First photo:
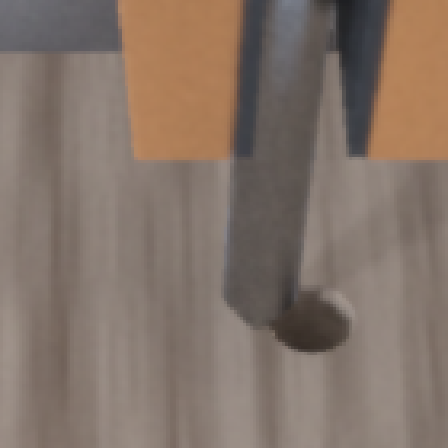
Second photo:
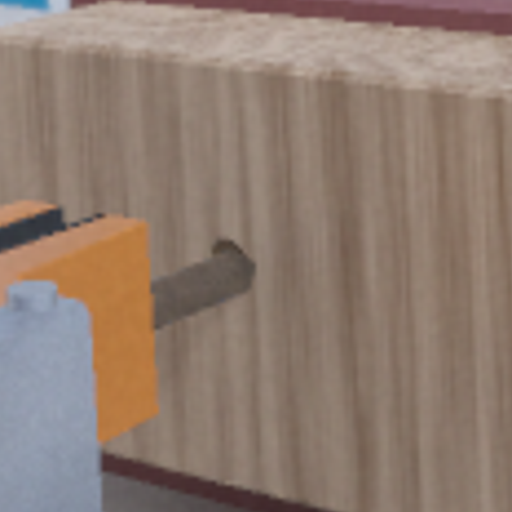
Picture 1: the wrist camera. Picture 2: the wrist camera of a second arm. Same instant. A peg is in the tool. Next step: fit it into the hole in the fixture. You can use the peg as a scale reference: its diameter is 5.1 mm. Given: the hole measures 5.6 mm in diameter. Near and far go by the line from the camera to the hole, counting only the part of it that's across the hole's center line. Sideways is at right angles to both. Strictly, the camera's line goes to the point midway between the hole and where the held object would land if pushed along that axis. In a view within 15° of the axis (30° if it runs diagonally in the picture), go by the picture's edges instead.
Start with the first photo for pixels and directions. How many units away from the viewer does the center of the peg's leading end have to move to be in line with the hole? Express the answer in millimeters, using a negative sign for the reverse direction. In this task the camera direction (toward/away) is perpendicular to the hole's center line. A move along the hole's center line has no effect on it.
0.8
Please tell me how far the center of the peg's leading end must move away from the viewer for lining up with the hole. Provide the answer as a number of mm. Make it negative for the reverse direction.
0.8
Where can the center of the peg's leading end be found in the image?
[256, 321]
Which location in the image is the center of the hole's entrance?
[311, 318]
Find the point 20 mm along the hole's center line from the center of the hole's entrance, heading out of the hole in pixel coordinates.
[341, 88]
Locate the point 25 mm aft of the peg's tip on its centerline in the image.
[286, 23]
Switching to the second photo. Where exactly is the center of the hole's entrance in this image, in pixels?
[227, 264]
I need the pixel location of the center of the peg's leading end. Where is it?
[251, 266]
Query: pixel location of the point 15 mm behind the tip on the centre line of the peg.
[164, 300]
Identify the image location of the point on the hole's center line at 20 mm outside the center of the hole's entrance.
[109, 310]
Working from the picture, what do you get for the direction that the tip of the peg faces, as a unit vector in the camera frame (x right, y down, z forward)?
[0.65, -0.13, 0.75]
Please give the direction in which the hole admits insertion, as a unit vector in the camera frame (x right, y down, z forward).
[0.65, -0.13, 0.75]
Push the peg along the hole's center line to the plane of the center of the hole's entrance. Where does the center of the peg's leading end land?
[252, 265]
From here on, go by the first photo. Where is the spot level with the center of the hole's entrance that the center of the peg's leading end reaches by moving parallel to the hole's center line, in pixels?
[256, 322]
